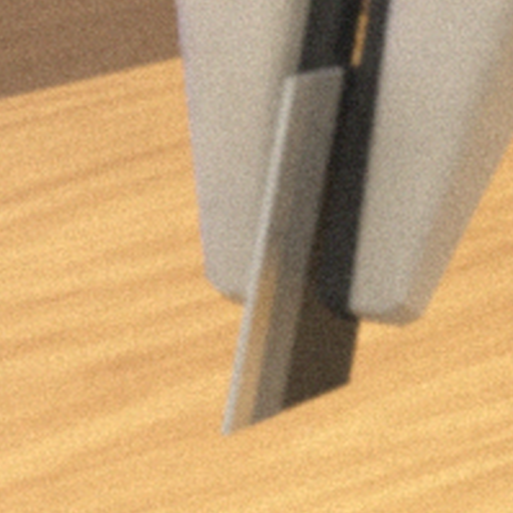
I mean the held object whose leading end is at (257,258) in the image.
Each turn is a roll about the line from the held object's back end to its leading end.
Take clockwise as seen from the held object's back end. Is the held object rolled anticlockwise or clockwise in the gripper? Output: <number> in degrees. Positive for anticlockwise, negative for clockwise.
5
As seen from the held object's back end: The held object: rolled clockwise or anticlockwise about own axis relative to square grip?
anticlockwise
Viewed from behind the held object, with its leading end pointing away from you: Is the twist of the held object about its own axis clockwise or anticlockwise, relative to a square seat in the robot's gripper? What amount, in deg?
anticlockwise, 5°
